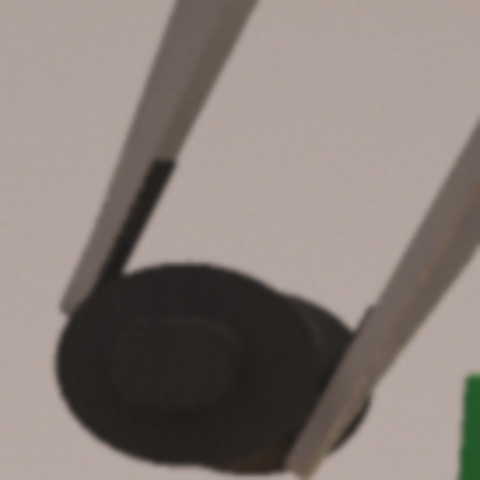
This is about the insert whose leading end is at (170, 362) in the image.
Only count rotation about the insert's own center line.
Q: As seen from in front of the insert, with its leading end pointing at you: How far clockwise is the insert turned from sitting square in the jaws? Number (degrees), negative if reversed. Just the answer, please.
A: -29.9
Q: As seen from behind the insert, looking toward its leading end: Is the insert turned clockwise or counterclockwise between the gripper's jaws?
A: clockwise
